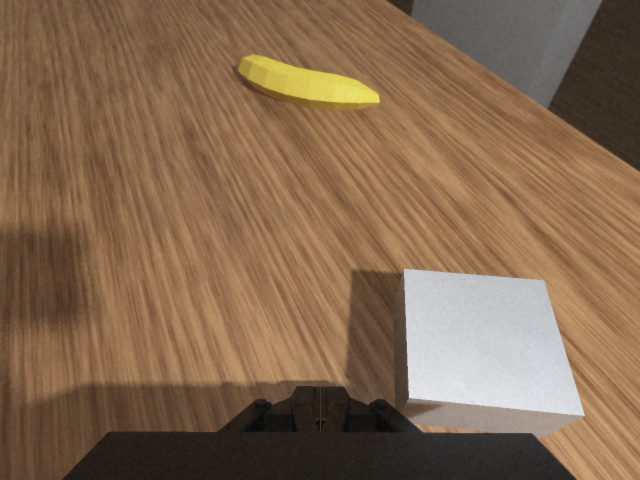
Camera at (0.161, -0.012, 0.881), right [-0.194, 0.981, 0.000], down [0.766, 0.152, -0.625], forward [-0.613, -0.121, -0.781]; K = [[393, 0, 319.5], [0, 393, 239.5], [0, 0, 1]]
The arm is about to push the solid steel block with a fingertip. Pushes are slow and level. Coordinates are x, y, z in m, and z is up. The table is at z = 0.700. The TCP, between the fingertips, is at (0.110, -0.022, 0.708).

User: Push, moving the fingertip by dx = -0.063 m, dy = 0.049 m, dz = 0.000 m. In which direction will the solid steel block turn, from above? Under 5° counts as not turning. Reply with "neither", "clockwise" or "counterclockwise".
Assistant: clockwise
